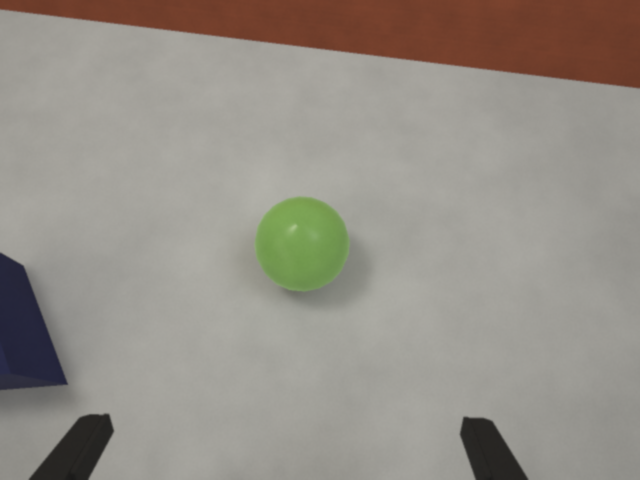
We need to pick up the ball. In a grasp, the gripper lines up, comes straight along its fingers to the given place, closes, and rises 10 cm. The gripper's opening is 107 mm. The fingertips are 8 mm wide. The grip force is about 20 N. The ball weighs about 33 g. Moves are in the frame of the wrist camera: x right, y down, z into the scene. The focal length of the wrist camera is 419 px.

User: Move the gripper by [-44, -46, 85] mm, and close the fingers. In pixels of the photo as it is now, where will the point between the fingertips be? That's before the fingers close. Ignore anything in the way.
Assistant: [214, 259]

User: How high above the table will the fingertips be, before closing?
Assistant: 17 mm

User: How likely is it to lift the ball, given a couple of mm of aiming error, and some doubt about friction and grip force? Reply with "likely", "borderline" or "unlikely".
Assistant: unlikely
